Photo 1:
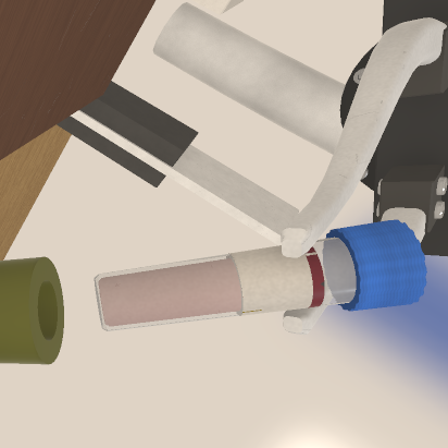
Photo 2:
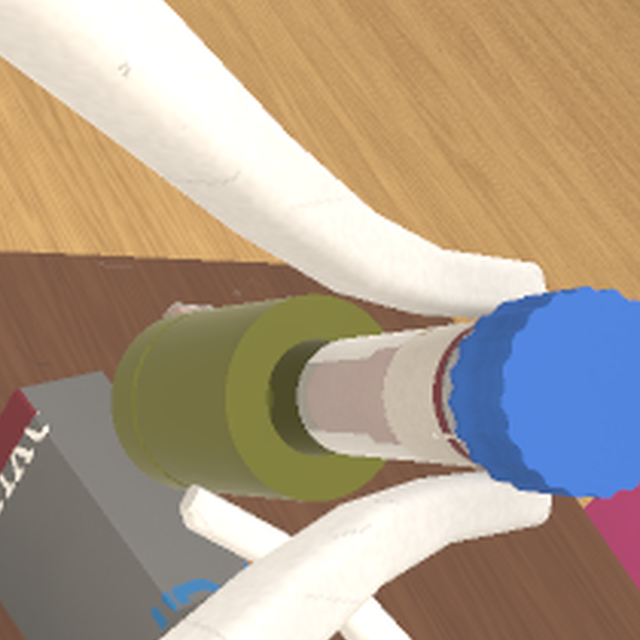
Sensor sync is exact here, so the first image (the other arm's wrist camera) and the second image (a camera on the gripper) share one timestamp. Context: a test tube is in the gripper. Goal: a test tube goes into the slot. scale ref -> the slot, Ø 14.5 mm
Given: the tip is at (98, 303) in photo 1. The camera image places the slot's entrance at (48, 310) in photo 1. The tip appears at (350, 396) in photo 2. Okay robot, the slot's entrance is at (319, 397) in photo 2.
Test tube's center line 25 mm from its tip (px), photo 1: (217, 286)
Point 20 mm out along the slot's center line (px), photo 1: (136, 307)
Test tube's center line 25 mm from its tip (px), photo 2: (435, 395)
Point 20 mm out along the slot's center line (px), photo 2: (410, 395)
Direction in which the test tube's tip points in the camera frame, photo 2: [-0.43, 0.07, 0.90]
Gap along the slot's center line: 11.4 mm
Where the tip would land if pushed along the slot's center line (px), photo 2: (300, 397)
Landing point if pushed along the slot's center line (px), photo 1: (51, 304)
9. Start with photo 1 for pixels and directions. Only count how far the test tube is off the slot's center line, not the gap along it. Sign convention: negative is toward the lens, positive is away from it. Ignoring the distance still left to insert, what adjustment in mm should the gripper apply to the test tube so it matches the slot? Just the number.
-2.3
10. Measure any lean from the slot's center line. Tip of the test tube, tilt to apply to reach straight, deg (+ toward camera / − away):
-10°
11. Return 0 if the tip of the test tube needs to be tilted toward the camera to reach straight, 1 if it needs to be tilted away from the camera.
1
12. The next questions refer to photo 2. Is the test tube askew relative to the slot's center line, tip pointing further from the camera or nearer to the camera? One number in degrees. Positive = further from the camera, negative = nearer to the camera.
+12
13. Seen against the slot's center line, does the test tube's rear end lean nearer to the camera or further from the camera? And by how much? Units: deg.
Nearer, 12 degrees
